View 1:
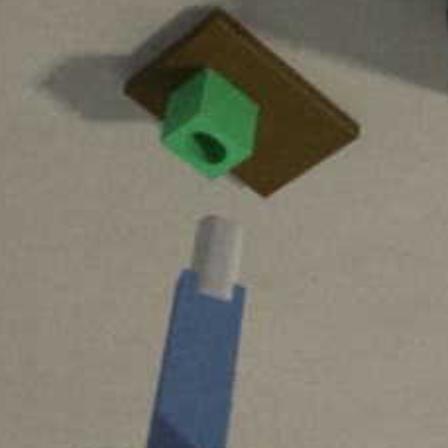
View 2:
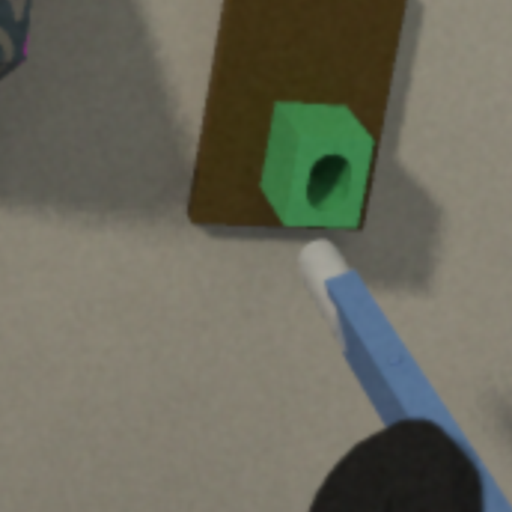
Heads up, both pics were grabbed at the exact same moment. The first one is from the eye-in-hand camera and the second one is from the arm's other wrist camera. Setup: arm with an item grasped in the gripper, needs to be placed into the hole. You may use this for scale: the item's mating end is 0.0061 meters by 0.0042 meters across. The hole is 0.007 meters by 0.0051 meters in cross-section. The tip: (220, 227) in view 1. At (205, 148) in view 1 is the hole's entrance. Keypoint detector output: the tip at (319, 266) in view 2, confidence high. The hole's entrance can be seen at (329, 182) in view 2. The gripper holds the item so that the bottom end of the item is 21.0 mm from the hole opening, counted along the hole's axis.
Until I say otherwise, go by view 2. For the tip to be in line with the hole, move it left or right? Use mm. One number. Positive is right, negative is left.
+7.1
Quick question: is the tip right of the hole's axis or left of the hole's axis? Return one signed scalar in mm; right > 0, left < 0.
-7.1
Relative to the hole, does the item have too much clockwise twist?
No.
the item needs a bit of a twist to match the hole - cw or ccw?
cw
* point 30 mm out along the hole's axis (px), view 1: (177, 303)
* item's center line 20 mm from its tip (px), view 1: (201, 348)
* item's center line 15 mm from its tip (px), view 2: (364, 337)
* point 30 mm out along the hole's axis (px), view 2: (415, 304)
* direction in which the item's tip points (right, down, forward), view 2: [-0.33, -0.22, 0.92]
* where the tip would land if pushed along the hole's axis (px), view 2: (268, 183)
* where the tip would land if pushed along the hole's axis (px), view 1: (236, 123)
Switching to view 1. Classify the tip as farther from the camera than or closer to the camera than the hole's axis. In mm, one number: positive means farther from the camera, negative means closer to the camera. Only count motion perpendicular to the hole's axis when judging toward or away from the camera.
-6.0
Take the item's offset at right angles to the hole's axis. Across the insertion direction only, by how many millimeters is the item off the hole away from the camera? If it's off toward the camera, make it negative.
-6.0 mm
